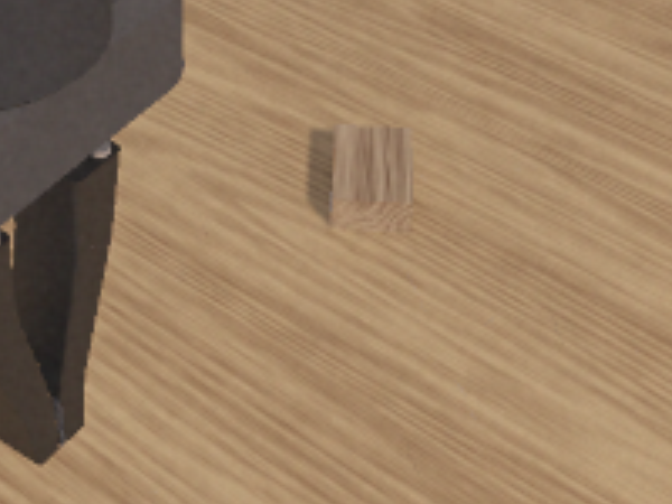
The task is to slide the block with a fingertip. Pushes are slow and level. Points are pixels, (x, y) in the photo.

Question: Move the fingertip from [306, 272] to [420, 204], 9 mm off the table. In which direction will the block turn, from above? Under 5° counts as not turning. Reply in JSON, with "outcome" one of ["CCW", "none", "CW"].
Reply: {"outcome": "CCW"}
